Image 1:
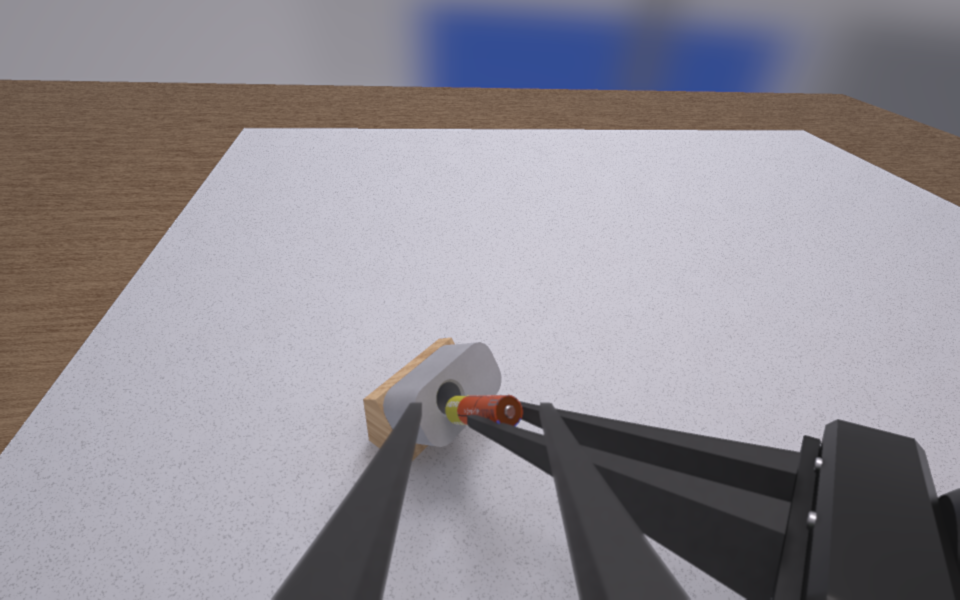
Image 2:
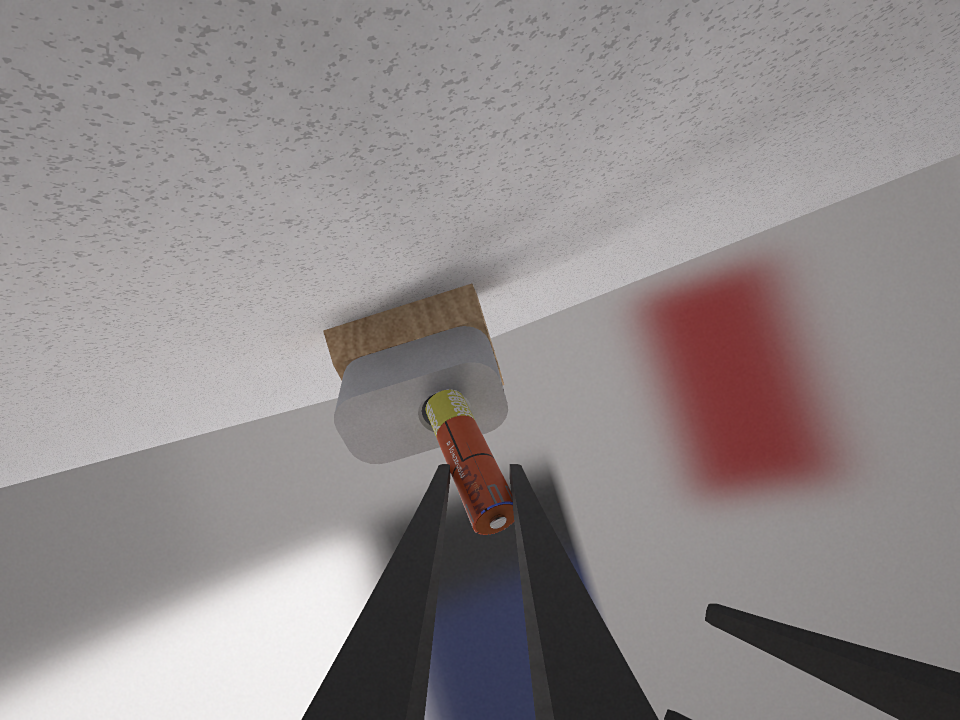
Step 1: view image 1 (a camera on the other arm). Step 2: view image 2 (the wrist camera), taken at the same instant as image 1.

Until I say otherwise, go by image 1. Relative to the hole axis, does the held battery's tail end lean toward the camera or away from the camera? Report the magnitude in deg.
Toward, 15°

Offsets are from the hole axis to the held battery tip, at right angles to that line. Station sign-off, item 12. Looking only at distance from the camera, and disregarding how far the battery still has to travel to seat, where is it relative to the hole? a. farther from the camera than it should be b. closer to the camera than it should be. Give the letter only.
a

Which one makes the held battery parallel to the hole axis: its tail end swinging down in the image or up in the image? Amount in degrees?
Down, 1°

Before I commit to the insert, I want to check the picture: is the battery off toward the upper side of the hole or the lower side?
It's off toward the lower side in the picture.

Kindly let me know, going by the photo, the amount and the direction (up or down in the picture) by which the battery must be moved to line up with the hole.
Up, 5.7 mm
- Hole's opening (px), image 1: [450, 398]
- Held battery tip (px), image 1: [457, 410]
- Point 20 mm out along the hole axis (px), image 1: [477, 399]
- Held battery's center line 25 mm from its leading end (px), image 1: [480, 410]
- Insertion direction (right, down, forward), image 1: [-0.70, 0.13, 0.71]
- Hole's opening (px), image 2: [445, 412]
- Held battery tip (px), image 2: [444, 404]
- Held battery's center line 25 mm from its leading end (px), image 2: [467, 455]
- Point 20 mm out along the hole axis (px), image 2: [448, 449]
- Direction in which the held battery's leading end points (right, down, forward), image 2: [-0.35, -0.58, 0.73]
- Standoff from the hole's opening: 3.1 mm
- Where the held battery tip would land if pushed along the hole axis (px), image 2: [444, 399]
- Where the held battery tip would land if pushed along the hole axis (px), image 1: [453, 409]
